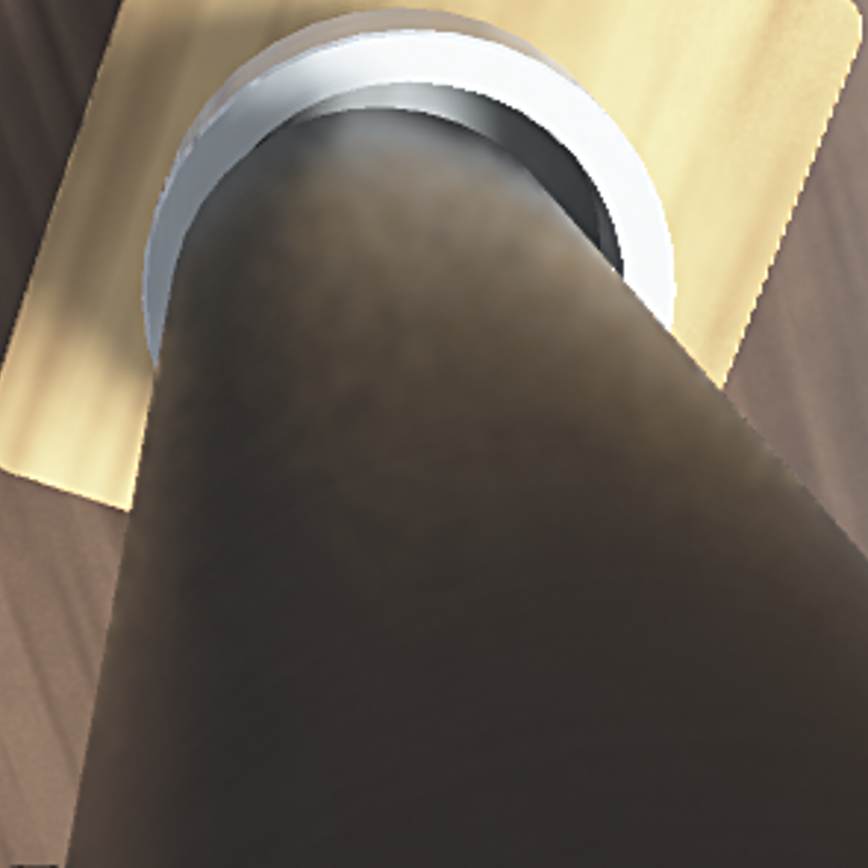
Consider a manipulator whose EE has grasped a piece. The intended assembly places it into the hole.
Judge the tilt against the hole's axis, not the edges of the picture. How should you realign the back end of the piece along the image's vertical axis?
Tilt it down
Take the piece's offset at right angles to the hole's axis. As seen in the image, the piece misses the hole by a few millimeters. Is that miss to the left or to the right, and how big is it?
To the left, 2.5 mm
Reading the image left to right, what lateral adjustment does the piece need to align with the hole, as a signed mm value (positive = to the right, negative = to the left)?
+2.5 mm
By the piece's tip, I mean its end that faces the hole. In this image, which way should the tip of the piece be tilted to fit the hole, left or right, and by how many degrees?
Right, 2 degrees
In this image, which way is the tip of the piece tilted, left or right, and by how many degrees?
Left, 2 degrees
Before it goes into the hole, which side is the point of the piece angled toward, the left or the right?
It's angled toward the left.
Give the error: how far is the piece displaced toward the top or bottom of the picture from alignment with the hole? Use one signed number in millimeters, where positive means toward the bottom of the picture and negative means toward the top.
+0.8 mm
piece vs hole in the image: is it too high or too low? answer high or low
low
